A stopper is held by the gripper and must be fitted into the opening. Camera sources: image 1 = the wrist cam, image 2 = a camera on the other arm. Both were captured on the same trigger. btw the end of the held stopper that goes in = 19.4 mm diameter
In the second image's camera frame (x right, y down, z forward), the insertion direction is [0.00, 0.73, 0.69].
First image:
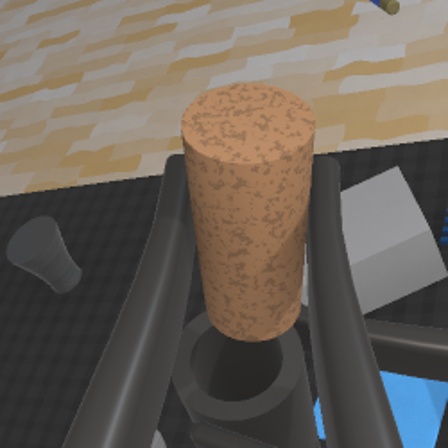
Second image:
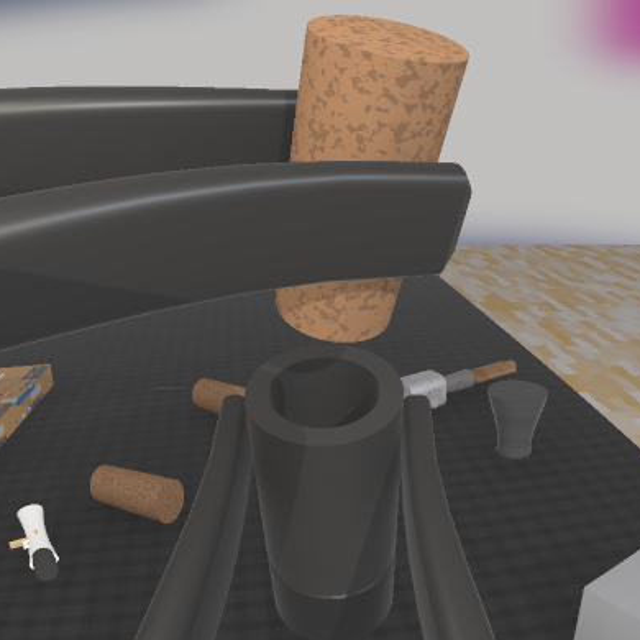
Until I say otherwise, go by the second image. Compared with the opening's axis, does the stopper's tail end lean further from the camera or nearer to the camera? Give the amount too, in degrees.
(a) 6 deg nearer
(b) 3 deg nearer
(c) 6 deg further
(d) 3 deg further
b
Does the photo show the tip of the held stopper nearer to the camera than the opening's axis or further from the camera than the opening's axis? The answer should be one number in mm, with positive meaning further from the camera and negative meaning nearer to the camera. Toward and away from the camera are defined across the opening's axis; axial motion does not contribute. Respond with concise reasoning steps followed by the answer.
The second image: tip at [333, 306], opening at [324, 390]
The first image: tip at [253, 304], opening at [235, 358]
Let g be the gap along the axis, d the offset away from the second image's camera, and s the offset to the right in the second image
s ≈ 2.1 mm
In the second image it looks 13.0 mm out along the axis: 0.77 g + 0.63 d - 0.01 s = 13.0
In the first image it looks 6.4 mm across the axis (right is positive): -0.8 d + 0.61 s = 6.4
Solving: g = 22.1 mm, d = -6.4 mm
Final answer: -6.4
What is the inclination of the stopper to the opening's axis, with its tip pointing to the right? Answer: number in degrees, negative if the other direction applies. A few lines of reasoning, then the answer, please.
Tip at [333, 306]
30 mm back along its center line: [369, 126]
If it were straight, that would be at [329, 120]
The difference has a component of 40.2 px to the right
At about 7.56 px/mm, that's 40.2 / 7.56 = 5.3 mm
Its tail end leans asin(5.3 / 30) = 10° that way, so its tip points to the left
Final answer: -10
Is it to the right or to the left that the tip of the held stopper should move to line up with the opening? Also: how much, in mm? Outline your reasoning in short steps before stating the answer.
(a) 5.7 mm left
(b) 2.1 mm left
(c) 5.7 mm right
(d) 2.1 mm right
Tip at [333, 306], opening at [324, 390]
Gap along the axis ≈ 22.2 mm
Pushed straight in, it lands at [336, 413]
Its miss has a component of 11.7 px to the right
Scale that way ≈ 5.64 px/mm
Offset = 11.7 / 5.64 = 2.1 mm
Final answer: b
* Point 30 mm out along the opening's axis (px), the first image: [210, 282]
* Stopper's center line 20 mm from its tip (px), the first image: [250, 228]
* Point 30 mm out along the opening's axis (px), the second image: [318, 242]
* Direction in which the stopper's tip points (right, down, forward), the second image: [-0.18, 0.68, 0.71]
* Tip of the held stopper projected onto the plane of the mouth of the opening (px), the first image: [267, 358]
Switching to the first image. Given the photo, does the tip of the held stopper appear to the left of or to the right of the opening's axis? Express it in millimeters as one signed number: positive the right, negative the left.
6.5
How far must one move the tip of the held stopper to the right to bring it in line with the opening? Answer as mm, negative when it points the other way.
-6.5
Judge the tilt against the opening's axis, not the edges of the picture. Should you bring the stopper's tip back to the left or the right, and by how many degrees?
The right, 8°
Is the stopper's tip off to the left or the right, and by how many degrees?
The left, 8°
